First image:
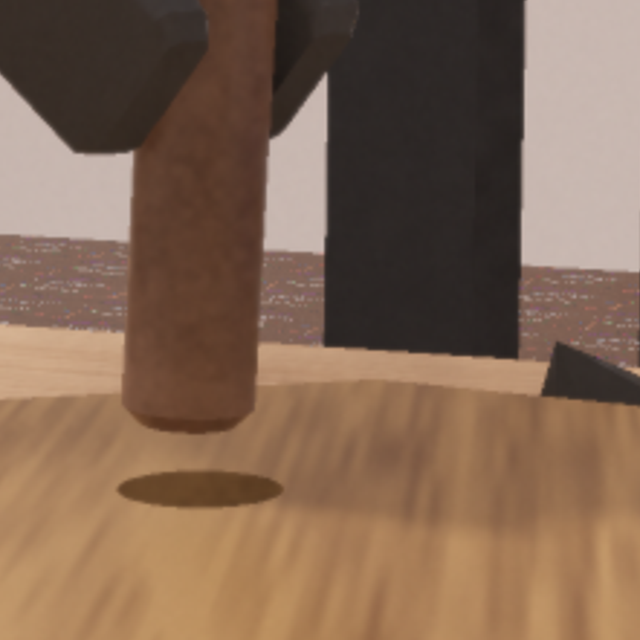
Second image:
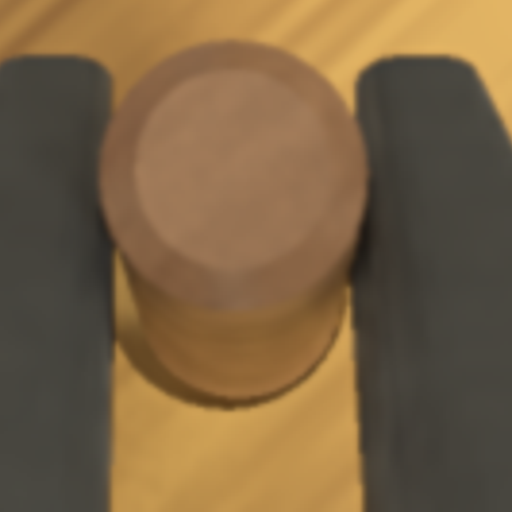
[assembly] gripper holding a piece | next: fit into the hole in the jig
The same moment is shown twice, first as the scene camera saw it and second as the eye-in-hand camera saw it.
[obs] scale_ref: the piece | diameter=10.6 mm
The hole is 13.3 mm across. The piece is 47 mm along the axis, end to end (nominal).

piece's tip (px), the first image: (187, 423)
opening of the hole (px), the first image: (200, 488)
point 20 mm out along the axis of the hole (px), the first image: (203, 239)
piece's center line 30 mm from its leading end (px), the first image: (206, 47)
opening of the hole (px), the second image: (225, 281)
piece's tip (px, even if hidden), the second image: (238, 293)
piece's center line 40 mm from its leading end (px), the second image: (234, 192)
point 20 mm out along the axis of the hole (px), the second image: (232, 250)
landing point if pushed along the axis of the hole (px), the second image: (236, 300)
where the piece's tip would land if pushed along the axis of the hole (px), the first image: (186, 487)
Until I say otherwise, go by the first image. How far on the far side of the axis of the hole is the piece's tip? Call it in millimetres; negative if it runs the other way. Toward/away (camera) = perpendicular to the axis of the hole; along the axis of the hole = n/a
0.3
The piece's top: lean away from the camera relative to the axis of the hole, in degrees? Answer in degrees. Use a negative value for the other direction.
0
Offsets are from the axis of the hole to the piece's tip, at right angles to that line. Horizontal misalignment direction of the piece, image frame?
left
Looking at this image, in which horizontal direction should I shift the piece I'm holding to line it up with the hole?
To the right.
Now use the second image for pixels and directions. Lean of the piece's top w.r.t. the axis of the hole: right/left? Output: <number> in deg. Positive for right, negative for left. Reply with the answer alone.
-1
